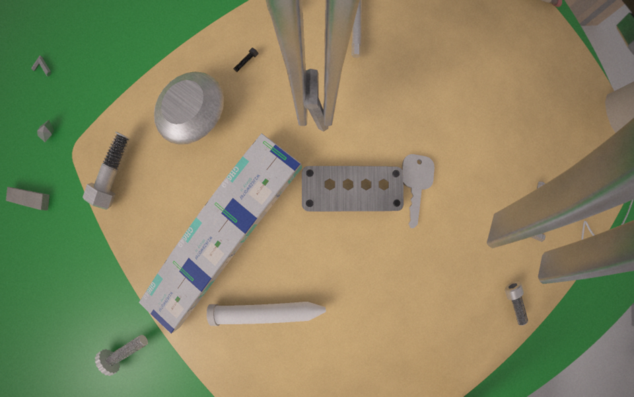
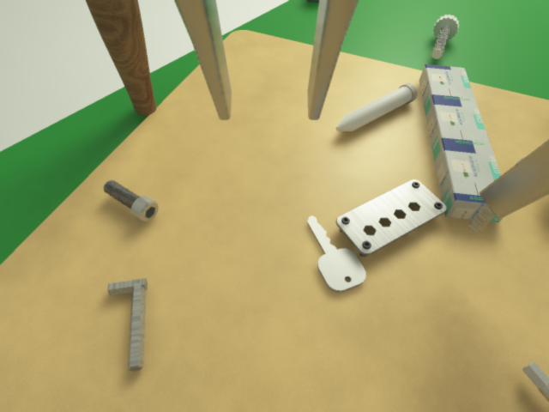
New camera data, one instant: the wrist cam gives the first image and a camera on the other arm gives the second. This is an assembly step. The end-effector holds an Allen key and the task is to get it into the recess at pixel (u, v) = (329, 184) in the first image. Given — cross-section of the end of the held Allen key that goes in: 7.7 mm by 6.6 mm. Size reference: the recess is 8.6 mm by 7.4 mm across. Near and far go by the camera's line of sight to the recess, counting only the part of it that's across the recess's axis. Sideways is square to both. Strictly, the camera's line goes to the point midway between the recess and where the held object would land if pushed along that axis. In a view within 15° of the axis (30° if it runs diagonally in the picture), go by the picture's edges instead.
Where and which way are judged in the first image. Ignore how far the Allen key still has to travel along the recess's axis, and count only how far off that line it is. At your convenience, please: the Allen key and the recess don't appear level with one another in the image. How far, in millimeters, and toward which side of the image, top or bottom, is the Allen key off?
Toward the top, 36 mm
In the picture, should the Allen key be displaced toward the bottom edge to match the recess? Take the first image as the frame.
Yes
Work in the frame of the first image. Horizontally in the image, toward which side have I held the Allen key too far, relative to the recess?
The left.
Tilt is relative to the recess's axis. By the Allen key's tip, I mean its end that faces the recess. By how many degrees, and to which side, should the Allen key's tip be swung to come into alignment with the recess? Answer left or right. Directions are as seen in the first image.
9 degrees, left
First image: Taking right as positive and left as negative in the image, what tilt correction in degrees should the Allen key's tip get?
-9°
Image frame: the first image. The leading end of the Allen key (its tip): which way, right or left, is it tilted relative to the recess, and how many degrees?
Right, 9°
